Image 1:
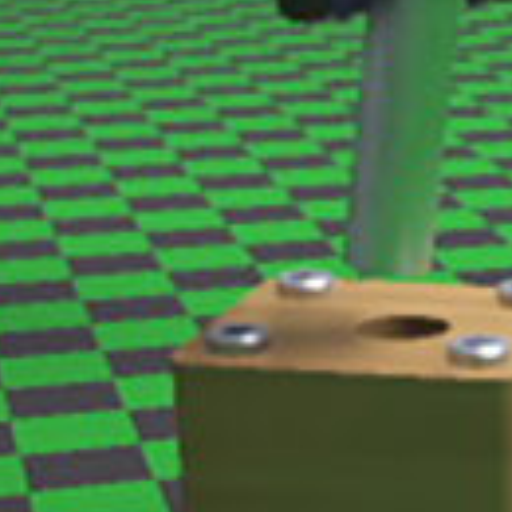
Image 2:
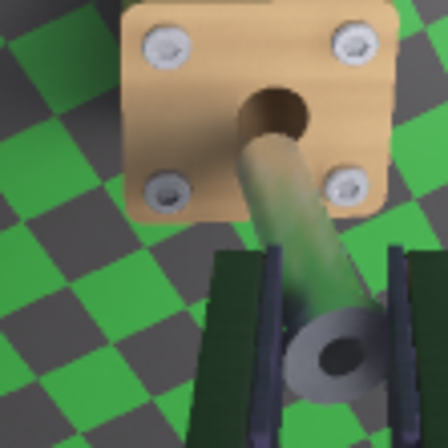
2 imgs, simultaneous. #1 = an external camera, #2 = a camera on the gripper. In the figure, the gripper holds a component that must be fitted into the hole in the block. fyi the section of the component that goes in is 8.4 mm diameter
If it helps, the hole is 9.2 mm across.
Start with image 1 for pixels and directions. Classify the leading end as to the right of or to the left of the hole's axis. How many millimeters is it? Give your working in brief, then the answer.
Leading end at (386, 264), hole at (403, 327)
Gap along the axis ≈ 6.7 mm
Pushed straight in, it lands at (388, 332)
Its miss has a component of 15.1 px to the left
Scale that way ≈ 10.5 px/mm
Offset = 15.1 / 10.5 = 1.4 mm
=> left, 1.4 mm
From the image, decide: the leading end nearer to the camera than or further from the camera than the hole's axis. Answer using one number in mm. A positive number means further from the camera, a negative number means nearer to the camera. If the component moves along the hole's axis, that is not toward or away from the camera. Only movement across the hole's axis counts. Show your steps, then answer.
Image 1: leading end at (386, 264), hole at (403, 327)
Image 2: leading end at (269, 164), hole at (273, 118)
Let g be the gap along the axis, d the offset away from image 1's camera, and s the offset to the right in image 1
s ≈ -1.4 mm
In image 1 it looks 6.0 mm out along the axis: 0.96 g + 0.27 d = 6.0
In image 2 it looks 5.2 mm out along the axis: 0.53 g - 0.84 d - 0.11 s = 5.2
Solving: g = 6.7 mm, d = -1.8 mm
=> -1.8
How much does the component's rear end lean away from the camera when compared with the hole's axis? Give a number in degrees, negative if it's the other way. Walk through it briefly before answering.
If it were straight, the component would be seen about 76° from end-on
It's seen about 74° from end-on
Its rear end leans 76 - 74 = 2° nearer to the camera, so its leading end points further from the camera
=> -2
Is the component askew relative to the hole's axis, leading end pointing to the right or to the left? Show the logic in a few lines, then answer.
Leading end at (386, 264)
20 mm back along its center line: (408, 54)
If it were straight, that would be at (377, 51)
The difference has a component of 30.7 px to the right
At about 11.01 px/mm, that's 30.7 / 11.01 = 2.8 mm
Its rear end leans asin(2.8 / 20) = 8° that way, so its leading end points to the left
=> left
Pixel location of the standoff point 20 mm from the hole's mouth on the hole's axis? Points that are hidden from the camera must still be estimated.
(396, 120)
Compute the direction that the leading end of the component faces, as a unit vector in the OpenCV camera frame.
[-0.15, 0.92, 0.35]
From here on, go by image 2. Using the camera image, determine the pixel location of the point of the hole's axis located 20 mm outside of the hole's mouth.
(286, 217)
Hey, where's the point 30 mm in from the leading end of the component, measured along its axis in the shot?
(335, 339)
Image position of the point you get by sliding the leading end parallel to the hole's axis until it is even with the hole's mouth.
(265, 133)
